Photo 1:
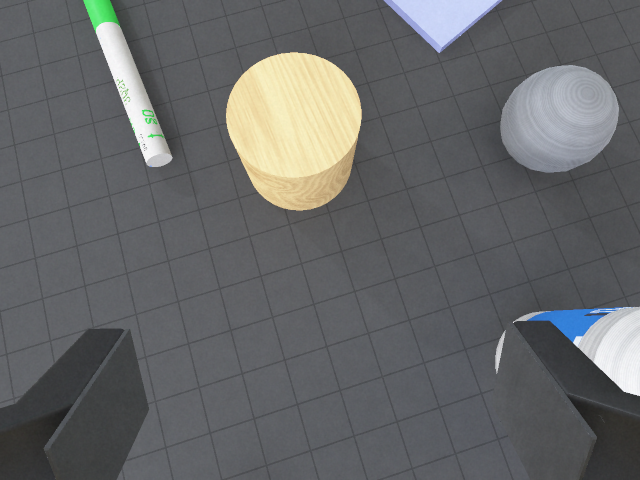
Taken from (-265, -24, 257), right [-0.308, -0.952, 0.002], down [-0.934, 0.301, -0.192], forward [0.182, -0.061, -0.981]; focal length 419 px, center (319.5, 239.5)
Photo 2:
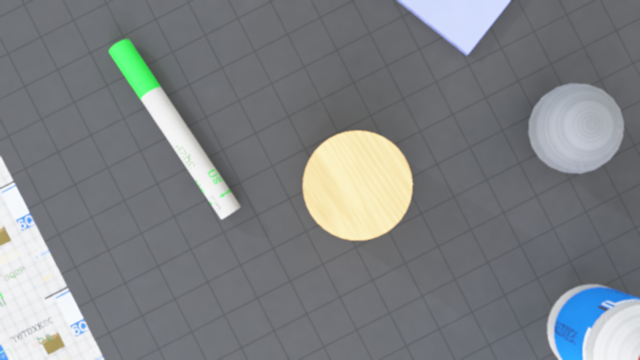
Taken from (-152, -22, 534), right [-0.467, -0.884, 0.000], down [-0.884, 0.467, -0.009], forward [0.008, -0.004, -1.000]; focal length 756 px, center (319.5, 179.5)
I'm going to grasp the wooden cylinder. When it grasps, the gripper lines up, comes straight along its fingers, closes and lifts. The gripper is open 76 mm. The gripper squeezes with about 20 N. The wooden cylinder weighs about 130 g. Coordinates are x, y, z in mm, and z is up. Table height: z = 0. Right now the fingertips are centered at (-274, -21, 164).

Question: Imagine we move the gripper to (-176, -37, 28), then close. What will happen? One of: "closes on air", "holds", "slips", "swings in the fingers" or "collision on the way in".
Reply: holds

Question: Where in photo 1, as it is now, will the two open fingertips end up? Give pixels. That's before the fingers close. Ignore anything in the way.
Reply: (227, 167) and (359, 164)
